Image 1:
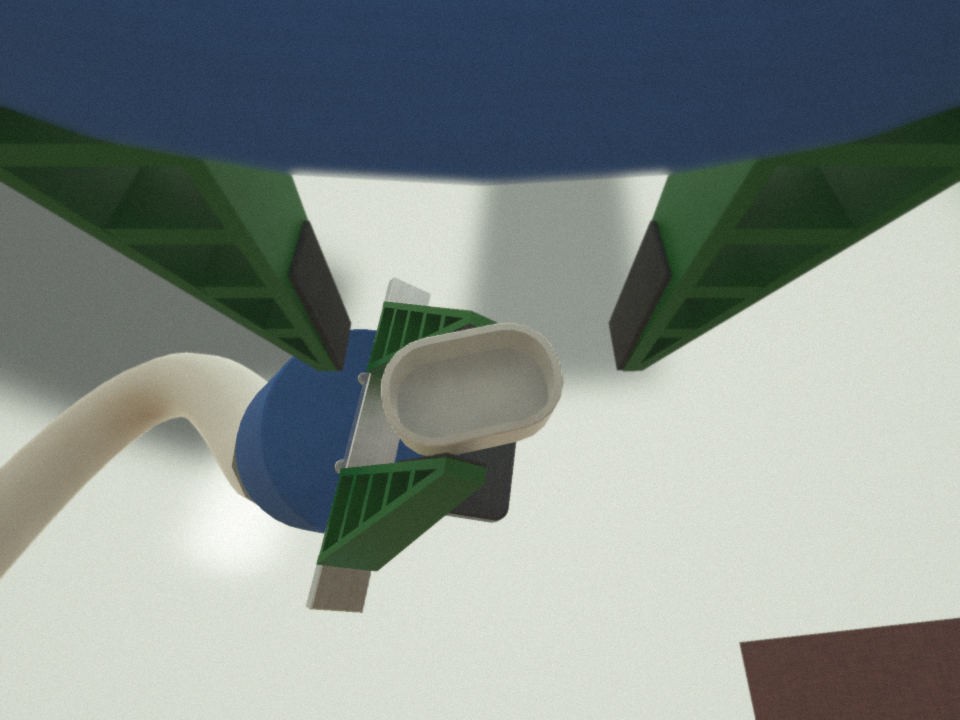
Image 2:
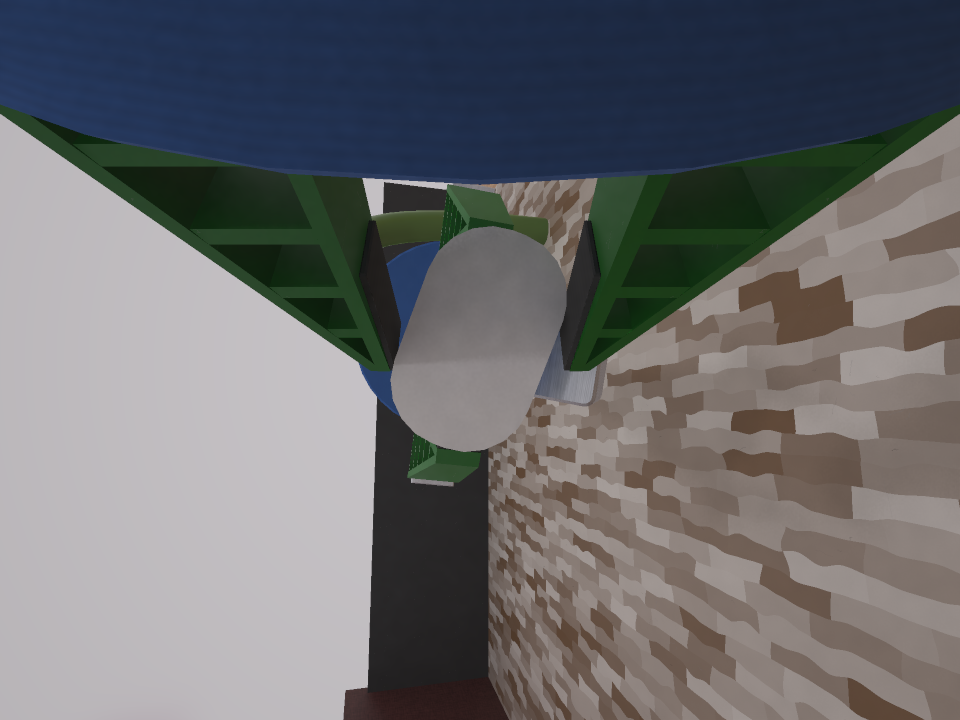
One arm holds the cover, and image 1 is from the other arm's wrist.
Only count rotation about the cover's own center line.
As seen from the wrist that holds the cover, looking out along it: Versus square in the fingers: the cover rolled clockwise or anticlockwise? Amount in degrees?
clockwise, 21°

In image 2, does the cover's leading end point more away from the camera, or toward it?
away
